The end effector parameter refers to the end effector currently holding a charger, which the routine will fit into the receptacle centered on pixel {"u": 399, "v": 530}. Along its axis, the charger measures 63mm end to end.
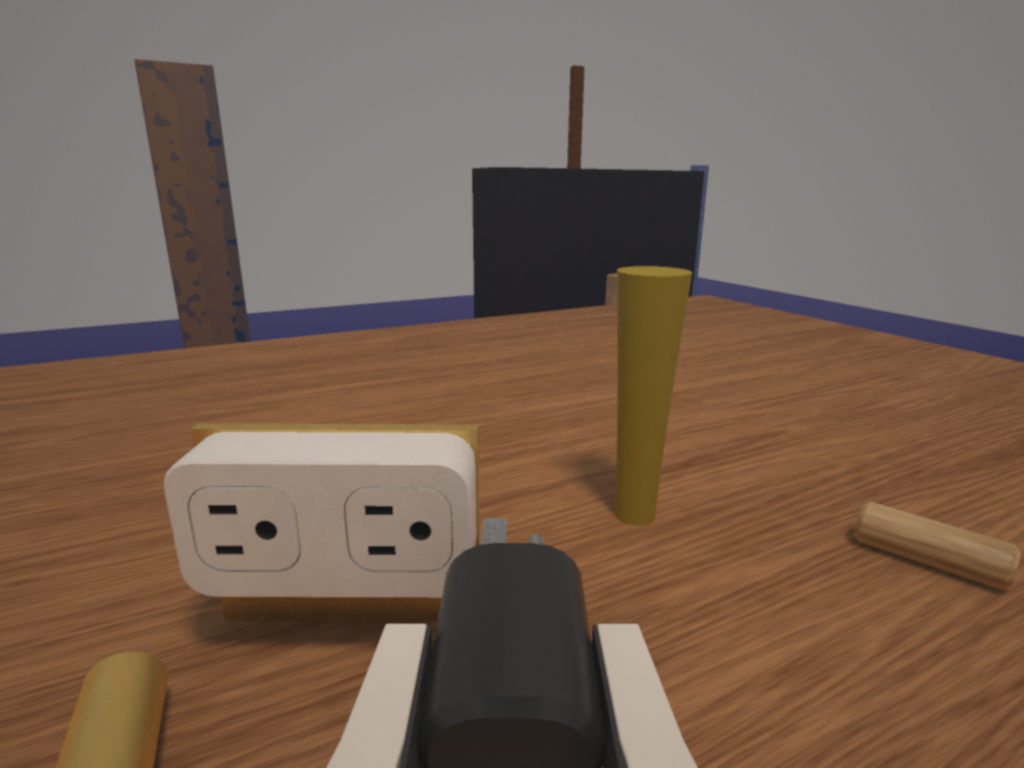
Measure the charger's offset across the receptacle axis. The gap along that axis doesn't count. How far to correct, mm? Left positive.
31 mm
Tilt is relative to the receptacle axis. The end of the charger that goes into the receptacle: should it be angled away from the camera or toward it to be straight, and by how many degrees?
Away from the camera, 3°
